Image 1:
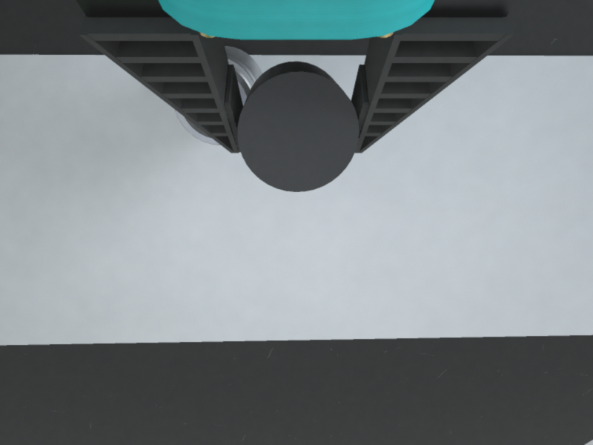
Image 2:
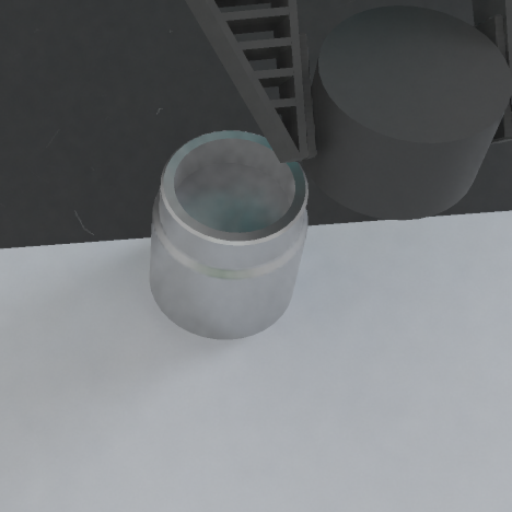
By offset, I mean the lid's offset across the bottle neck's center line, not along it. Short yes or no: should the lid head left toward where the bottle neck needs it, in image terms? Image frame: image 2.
Yes
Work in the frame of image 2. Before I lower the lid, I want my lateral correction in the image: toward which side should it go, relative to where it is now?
The left.
